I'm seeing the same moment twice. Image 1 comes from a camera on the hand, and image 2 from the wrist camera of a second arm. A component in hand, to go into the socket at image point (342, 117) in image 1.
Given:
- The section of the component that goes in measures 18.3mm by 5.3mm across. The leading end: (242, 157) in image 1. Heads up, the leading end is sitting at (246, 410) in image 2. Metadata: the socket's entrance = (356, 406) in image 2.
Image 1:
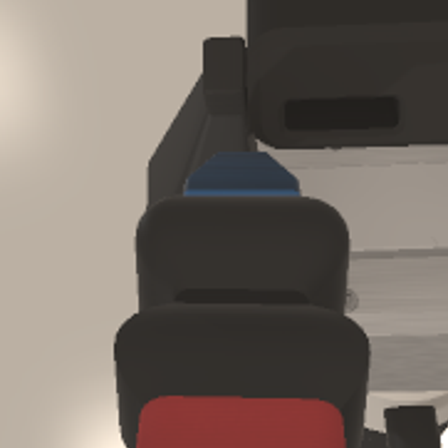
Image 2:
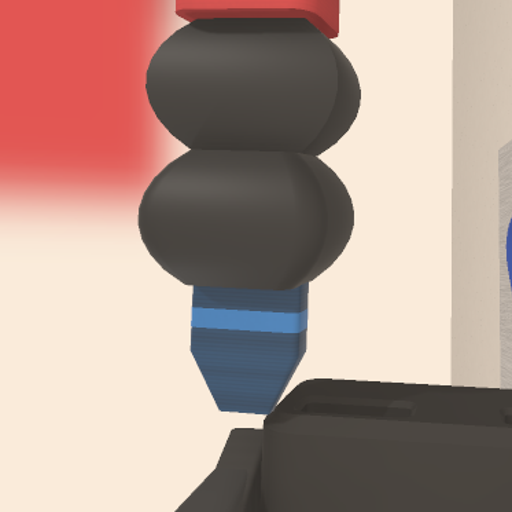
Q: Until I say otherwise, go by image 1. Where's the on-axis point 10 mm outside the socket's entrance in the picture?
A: (347, 149)
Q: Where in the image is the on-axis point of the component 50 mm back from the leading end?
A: (241, 369)
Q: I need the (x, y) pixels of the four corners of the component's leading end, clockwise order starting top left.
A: (216, 151), (268, 151), (267, 164), (217, 163)
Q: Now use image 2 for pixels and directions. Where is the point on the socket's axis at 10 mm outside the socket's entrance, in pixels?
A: (358, 348)
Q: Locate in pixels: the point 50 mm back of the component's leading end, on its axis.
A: (258, 105)
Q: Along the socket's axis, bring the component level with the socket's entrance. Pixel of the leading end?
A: (246, 415)
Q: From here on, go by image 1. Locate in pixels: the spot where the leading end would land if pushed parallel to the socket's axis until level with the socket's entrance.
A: (242, 155)
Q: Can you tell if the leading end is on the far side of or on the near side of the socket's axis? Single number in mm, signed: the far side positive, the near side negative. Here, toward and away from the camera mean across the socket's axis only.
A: +6
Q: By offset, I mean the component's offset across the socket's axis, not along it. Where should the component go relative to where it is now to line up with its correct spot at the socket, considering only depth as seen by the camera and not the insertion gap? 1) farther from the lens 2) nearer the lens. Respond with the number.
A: 2
